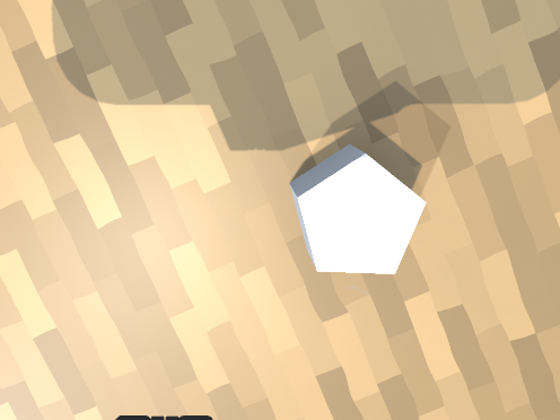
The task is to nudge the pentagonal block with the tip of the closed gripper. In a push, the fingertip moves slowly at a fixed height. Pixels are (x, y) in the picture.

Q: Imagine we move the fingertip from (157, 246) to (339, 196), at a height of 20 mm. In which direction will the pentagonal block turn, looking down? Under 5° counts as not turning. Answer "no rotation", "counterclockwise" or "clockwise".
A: clockwise
